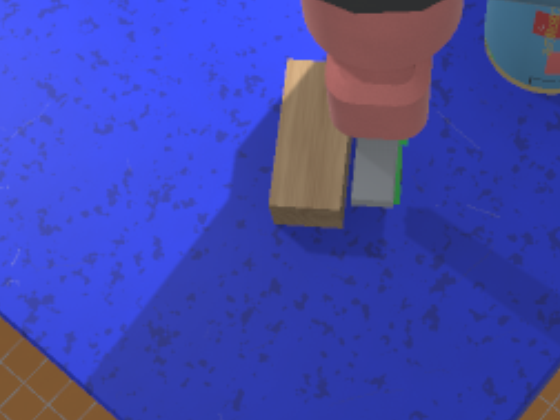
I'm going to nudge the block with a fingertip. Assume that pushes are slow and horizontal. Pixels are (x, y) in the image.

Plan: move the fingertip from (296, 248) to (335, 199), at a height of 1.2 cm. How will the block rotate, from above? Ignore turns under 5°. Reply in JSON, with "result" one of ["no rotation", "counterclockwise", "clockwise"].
{"result": "counterclockwise"}
